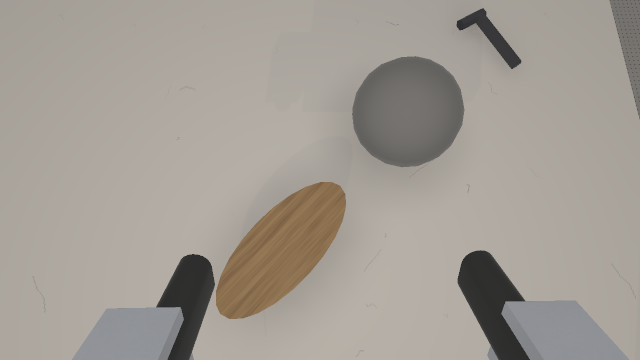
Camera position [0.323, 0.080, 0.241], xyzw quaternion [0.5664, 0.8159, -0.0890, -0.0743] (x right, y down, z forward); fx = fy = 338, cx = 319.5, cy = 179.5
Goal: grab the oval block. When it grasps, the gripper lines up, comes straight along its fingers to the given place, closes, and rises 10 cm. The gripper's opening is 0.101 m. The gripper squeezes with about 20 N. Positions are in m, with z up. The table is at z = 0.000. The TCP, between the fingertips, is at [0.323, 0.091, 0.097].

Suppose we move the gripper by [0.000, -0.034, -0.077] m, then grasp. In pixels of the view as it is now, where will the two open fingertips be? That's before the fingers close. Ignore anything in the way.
[199, 249] and [358, 247]

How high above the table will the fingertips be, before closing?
0.020 m

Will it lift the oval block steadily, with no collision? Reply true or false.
true
